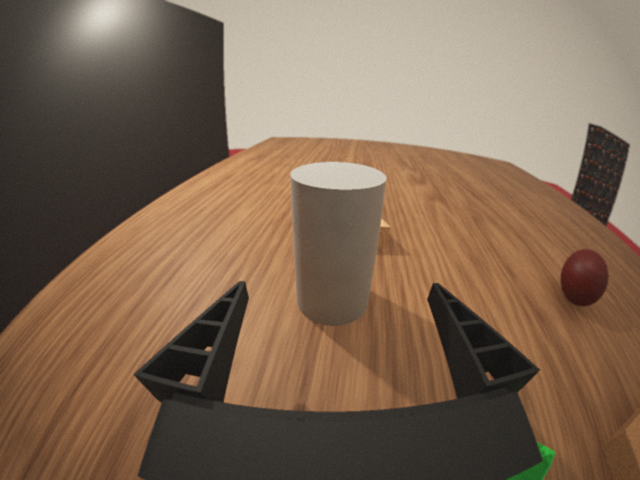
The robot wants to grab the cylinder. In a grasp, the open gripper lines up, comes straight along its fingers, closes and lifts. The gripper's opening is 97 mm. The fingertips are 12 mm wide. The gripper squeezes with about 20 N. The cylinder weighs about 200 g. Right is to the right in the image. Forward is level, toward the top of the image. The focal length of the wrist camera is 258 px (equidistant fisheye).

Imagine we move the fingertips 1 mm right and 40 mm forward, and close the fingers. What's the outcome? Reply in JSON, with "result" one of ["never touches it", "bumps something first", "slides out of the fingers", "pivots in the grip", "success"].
{"result": "success"}

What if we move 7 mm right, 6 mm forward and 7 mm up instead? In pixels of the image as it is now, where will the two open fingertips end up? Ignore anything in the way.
(261, 272) and (441, 273)

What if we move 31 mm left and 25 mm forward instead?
(209, 260) and (367, 264)

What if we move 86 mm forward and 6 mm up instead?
(271, 210) and (394, 213)

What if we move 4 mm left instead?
(239, 289) and (422, 291)

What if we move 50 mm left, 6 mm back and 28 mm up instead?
(146, 248) and (342, 253)

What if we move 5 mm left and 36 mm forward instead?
(252, 251) and (404, 253)

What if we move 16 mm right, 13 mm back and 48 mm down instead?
(282, 362) and (435, 357)
